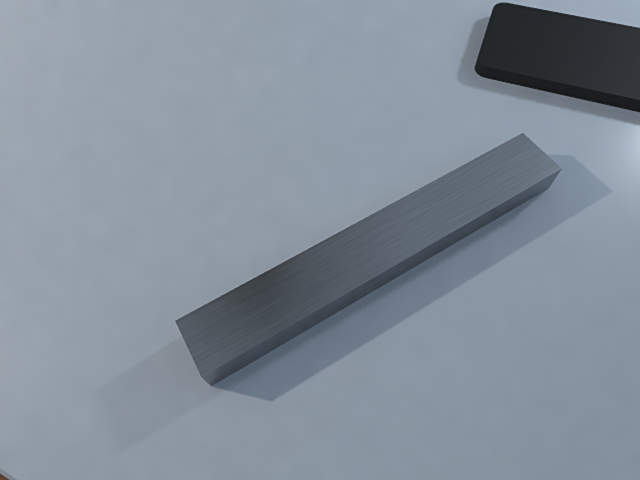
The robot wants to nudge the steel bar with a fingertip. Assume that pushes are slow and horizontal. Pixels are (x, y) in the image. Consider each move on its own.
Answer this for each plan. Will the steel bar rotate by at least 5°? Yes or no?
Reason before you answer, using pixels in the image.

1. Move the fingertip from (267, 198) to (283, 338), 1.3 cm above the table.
Center of mass: (381, 247)
Looking along the push, its line passes 5.5 cm right of the center of mass.
Pushing on the right turns it counterclockwise.
Answer: Yes

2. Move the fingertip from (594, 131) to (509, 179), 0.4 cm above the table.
Center of mass: (381, 247)
The line of the push goes through the center of mass.
That leaves almost no lever to turn it.
Answer: No

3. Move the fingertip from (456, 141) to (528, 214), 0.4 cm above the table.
Center of mass: (381, 247)
Looking along the push, its line passes 8.0 cm left of the center of mass.
Pushing on the left turns it clockwise.
Answer: Yes

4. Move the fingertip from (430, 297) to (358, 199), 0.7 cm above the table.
Center of mass: (381, 247)
Looking along the push, its line passes 0.6 cm right of the center of mass.
Pushing on the right turns it counterclockwise.
Answer: Yes

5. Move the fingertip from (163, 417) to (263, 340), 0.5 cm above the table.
Center of mass: (381, 247)
The line of the push goes through the center of mass.
That leaves almost no lever to turn it.
Answer: No
